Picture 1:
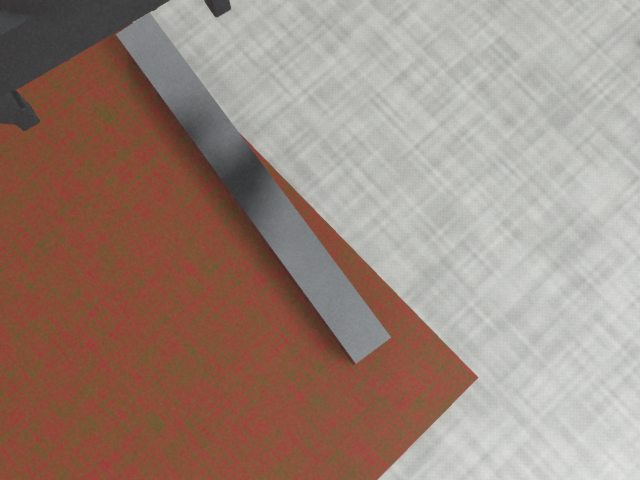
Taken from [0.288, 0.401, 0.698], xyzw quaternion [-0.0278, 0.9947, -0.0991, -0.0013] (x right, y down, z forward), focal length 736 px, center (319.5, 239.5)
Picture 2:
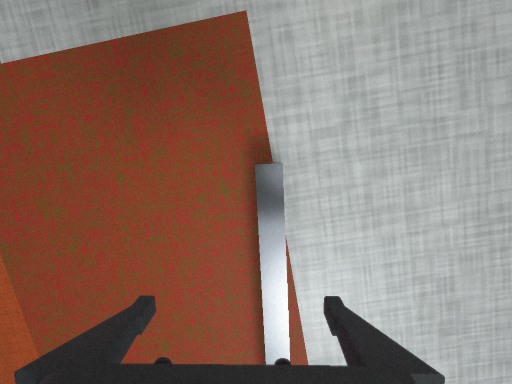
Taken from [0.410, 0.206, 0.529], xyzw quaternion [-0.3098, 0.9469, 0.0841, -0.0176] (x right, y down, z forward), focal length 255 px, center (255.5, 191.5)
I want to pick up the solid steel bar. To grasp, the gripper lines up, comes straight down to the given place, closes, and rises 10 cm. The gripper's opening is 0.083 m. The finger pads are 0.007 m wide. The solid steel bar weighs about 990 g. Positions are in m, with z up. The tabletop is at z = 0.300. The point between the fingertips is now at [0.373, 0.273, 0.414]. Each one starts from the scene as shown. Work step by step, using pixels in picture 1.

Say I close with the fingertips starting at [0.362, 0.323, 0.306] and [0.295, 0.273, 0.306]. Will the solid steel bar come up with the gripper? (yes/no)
Open fingertips: [185, 233] and [313, 152]
Their height above the table: 0.006 m
Way in: clear.
The fingers overlap it by 0.021 m from their tips.
Width at the pads: 0.022 m
Once gripped, the pads press on it head-on.
Weight: about 990 g
Center of mass: [250, 186], 0.001 m horizontally from the middle of where it's gripped
The pads can hold that.
Answer: yes

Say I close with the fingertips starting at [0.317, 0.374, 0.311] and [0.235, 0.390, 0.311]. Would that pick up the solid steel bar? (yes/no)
Open fingertips: [261, 331] and [416, 371]
Their height above the table: 0.011 m
Way in: clear.
The fingers overlap it by 0.016 m from their tips.
They meet a corner or a slope.
That's too steep for friction to hold.
Answer: no

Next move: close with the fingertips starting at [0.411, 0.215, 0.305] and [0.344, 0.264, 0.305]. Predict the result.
Open fingertips: [117, 45] and [227, 132]
Their height above the table: 0.005 m
Way in: a finger hits the solid steel bar at [219, 125].
Answer: A finger hits the solid steel bar on the way in.
